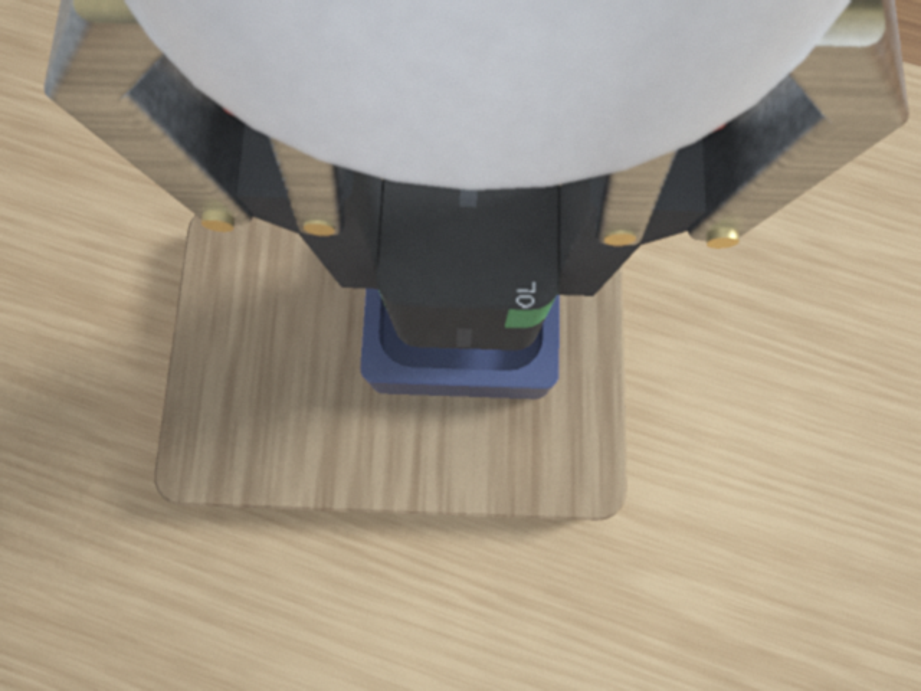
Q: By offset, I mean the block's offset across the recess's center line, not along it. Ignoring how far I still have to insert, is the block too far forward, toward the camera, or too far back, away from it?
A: It's too far back.
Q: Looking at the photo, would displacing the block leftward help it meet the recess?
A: Yes
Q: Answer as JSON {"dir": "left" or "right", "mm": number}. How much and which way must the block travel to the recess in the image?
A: {"dir": "left", "mm": 1.3}
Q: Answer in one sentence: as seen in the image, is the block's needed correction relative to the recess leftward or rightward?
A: Its needed correction is leftward.
